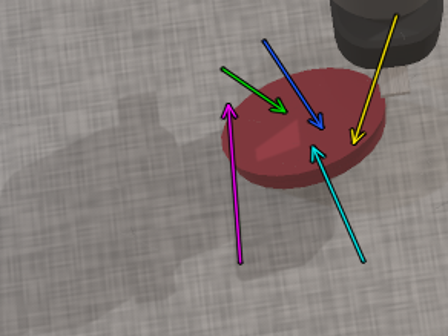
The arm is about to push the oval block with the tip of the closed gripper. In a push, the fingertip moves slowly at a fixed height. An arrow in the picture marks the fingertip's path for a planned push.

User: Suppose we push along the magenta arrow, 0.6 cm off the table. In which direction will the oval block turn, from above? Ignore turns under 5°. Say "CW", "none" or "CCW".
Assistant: CW

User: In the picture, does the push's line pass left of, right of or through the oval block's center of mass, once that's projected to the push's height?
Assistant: Left of it

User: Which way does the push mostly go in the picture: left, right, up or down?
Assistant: up

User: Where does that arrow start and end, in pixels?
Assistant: From [240, 262] to [228, 104]
